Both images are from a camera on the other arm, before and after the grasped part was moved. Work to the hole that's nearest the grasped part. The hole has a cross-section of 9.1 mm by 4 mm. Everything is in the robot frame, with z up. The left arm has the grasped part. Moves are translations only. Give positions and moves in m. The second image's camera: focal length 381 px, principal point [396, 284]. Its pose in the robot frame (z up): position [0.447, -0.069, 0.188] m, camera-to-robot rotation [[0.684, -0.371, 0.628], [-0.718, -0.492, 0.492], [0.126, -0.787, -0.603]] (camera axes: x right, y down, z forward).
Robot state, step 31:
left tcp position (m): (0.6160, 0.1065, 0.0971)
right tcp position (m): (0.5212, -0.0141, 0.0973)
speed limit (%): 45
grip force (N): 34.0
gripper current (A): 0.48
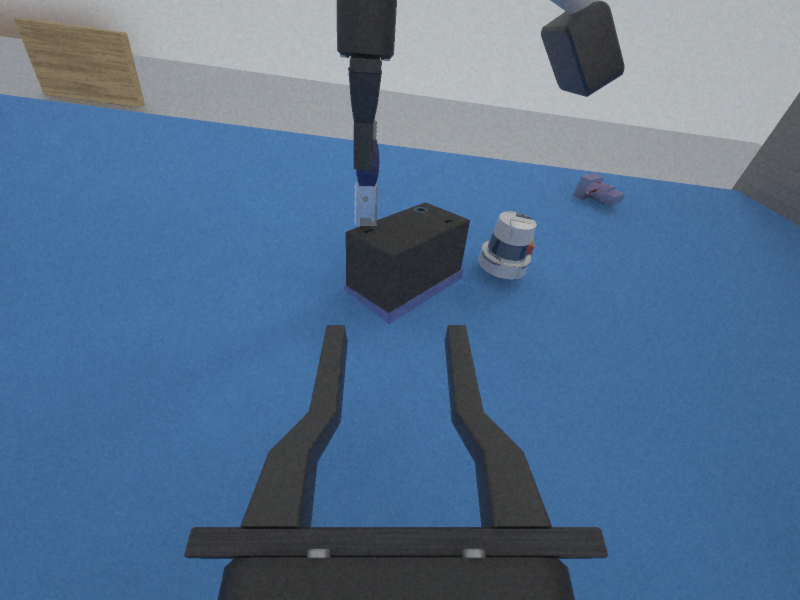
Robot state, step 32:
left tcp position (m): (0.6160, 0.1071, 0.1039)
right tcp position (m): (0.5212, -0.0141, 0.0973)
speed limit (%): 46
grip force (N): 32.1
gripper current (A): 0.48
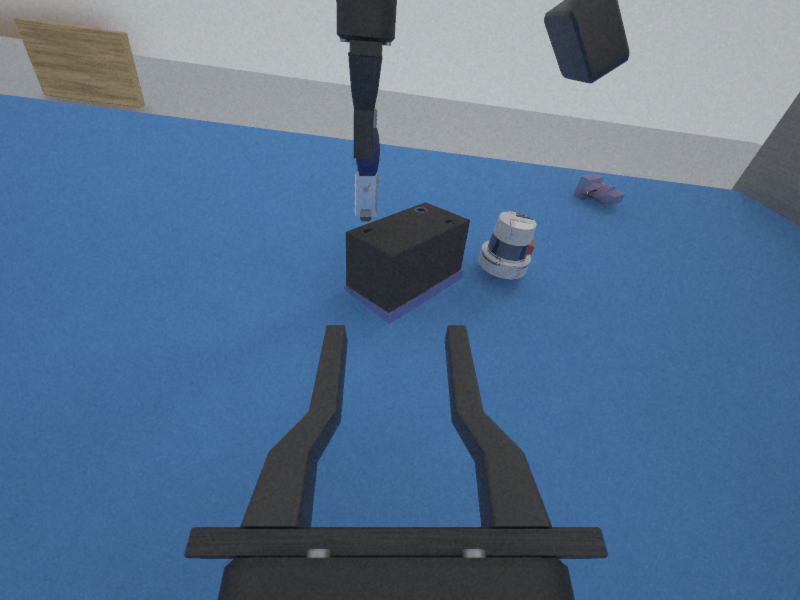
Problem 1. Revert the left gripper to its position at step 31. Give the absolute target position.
(0.6160, 0.1065, 0.0971)
